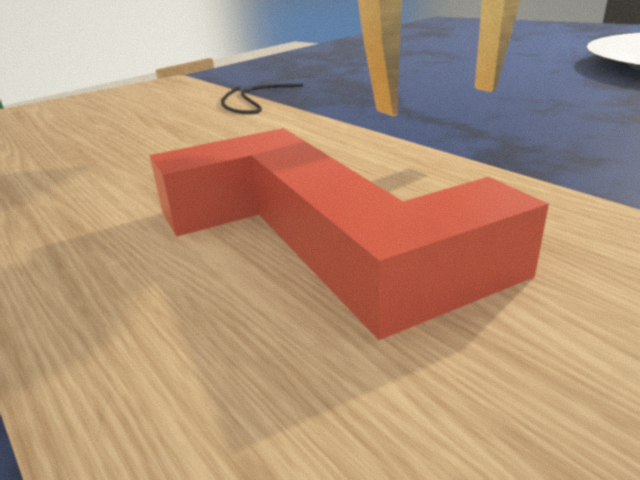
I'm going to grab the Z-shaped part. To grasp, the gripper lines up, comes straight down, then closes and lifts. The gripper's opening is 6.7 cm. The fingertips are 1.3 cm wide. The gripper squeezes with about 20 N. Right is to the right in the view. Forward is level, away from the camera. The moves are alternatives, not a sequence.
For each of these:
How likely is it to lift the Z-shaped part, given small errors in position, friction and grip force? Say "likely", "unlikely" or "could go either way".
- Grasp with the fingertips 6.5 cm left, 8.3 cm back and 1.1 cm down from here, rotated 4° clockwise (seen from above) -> likely
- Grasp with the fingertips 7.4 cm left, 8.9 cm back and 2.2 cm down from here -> likely
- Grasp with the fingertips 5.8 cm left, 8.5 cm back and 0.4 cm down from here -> could go either way
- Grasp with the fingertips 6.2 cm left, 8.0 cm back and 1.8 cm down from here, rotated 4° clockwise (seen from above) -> likely
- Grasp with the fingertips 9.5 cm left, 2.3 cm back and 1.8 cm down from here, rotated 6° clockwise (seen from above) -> unlikely
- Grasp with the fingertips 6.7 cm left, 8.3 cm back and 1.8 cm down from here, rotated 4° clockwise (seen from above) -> likely
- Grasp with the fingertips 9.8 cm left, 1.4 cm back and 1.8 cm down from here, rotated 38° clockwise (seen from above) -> unlikely
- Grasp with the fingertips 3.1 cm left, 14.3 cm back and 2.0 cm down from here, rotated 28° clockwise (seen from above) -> unlikely
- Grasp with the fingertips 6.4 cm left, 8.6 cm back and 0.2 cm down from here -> unlikely
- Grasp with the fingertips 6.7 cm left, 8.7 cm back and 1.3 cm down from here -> likely
